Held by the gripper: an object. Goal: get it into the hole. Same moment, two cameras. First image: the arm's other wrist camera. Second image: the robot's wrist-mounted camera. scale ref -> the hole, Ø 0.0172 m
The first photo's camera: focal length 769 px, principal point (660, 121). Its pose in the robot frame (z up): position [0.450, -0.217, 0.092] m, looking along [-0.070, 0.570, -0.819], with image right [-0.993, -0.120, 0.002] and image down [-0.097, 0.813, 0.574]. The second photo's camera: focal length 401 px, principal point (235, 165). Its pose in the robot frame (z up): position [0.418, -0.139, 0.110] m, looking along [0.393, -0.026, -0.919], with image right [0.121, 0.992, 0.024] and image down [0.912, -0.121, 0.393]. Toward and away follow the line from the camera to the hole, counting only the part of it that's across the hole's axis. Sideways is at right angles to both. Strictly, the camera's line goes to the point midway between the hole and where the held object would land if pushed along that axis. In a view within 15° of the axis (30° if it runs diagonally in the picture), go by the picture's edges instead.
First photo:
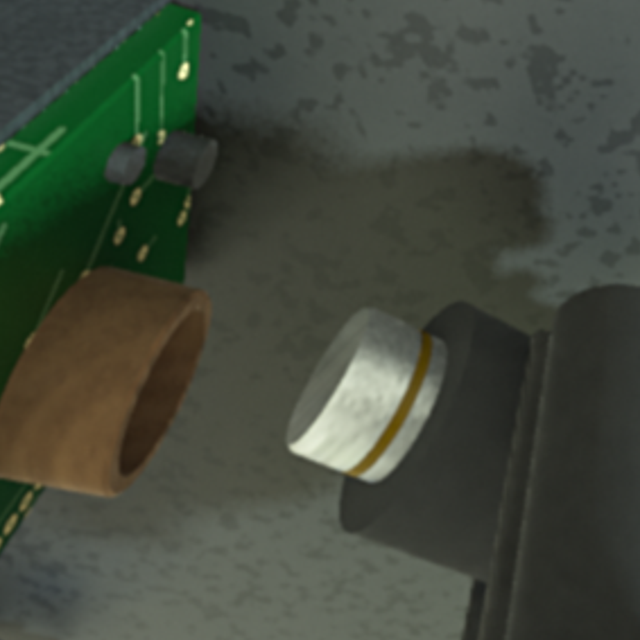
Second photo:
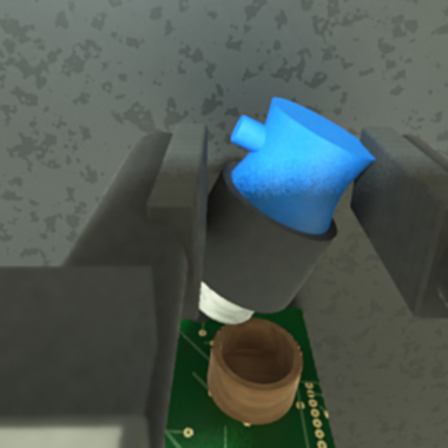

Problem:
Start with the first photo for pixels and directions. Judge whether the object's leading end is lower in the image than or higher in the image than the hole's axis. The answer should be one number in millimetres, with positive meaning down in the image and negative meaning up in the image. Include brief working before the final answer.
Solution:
Tip at (328, 373), hole at (165, 389)
Gap along the axis ≈ 15.7 mm
Pushed straight in, it lands at (162, 335)
Its miss has a component of 52.4 px up in the image
Scale that way ≈ 11.05 px/mm
Offset = 52.4 / 11.05 = 4.7 mm
Answer: -4.7
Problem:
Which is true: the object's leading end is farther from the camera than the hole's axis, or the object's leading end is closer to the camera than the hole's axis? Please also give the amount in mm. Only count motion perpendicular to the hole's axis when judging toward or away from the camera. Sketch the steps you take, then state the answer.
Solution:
The first photo: tip at (328, 373), hole at (165, 389)
The second photo: tip at (219, 296), hole at (257, 350)
Let g be the gap along the axis, d the offset away from the first photo's camera, and s the offset downward in the first photo
s ≈ -4.7 mm
In the first photo it looks 13.1 mm out along the axis: 0.97 g + 0.22 d + 0.01 s = 13.1
In the second photo it looks -10.1 mm across the axis (right is positive): 0.69 d + 0.72 s = -10.1
Solving: g = 15.8 mm, d = -9.7 mm
Answer: closer, 9.7 mm
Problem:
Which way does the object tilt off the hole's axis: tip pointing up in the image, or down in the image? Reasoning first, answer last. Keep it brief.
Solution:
Tip at (328, 373)
20 mm back along its center line: (494, 446)
If it were straight, that would be at (519, 417)
The difference has a component of 34.1 px down in the image
At about 10.01 px/mm, that's 34.1 / 10.01 = 3.4 mm
Its back end leans asin(3.4 / 20) = 10° that way, so its tip points up in the image
Answer: up
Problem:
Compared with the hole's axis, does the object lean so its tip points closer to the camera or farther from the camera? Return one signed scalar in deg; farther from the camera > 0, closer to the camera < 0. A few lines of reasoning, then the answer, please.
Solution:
If it were straight, the object would be seen about 86° from end-on
It's seen about 102° from end-on
Its back end leans 102 - 86 = 16° farther from the camera, so its tip points closer to the camera
Answer: -16
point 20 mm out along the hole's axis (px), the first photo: (357, 430)
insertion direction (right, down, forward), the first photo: [-0.93, -0.30, -0.21]
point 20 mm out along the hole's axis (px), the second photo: (272, 281)
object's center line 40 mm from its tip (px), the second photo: (319, 134)
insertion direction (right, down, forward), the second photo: [-0.14, 0.91, 0.39]
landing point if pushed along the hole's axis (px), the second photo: (211, 350)
